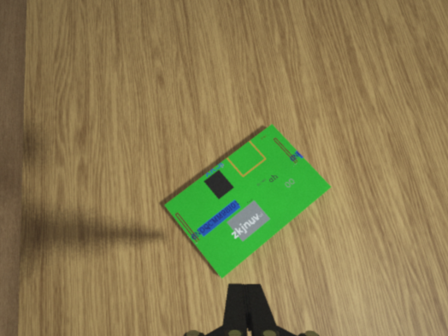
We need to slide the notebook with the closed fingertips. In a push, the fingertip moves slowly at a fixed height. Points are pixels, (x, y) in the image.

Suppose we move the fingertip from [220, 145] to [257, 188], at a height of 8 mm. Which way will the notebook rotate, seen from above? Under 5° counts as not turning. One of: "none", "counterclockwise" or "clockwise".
clockwise
